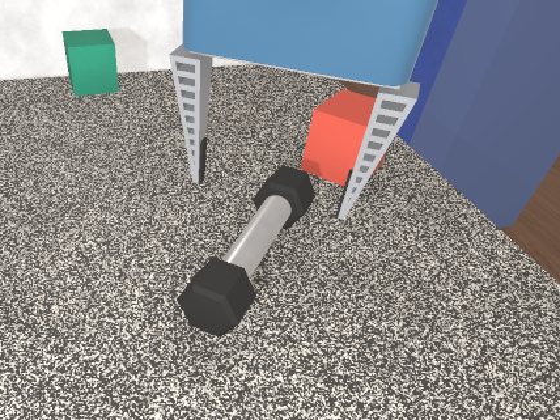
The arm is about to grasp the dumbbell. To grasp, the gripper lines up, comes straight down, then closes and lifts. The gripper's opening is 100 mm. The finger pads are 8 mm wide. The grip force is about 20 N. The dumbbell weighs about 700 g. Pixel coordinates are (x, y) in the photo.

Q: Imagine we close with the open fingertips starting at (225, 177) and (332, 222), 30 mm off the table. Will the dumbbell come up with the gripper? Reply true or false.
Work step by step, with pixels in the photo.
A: Way in: clear.
The fingers overlap it by 10 mm from their tips.
They meet a corner or a slope.
That's too steep for friction to hold.
Answer: false
